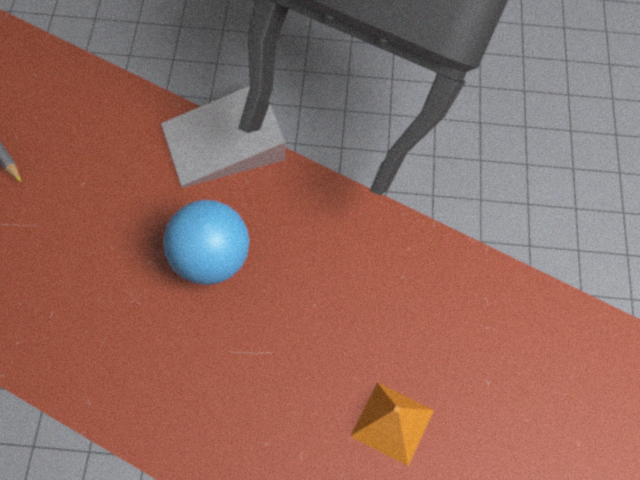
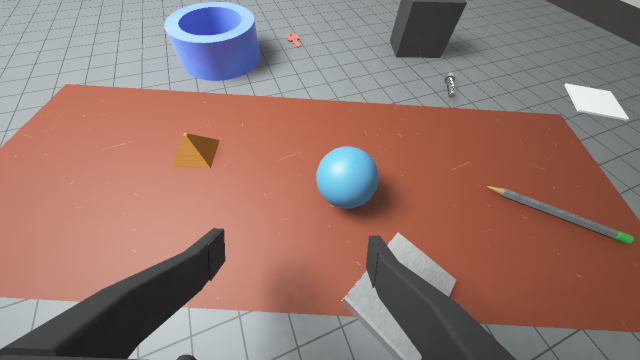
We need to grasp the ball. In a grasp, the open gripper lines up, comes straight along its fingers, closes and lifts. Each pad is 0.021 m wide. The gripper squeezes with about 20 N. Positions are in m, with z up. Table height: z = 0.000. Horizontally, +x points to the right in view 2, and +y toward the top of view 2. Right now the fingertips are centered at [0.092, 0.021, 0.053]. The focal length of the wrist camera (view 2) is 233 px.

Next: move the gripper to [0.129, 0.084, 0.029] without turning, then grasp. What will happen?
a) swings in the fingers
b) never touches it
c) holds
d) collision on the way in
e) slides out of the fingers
c
